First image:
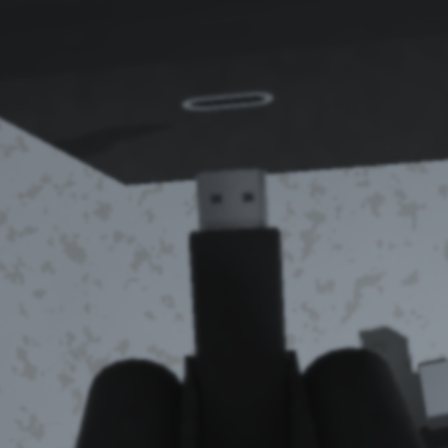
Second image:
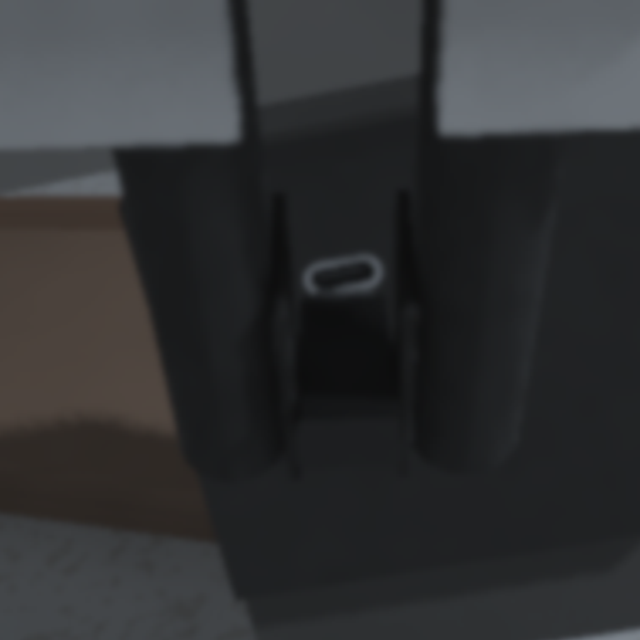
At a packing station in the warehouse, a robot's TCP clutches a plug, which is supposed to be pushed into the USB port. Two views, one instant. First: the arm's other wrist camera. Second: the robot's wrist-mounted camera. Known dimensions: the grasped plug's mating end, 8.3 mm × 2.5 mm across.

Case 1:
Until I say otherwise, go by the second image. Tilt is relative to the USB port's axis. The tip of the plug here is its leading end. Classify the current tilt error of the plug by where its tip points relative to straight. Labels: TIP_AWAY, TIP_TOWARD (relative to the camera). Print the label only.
TIP_AWAY
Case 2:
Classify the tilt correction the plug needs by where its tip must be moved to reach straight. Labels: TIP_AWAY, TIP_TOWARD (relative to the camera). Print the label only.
TIP_TOWARD
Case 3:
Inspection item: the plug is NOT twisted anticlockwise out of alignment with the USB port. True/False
True
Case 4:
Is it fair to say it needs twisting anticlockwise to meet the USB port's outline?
Yes
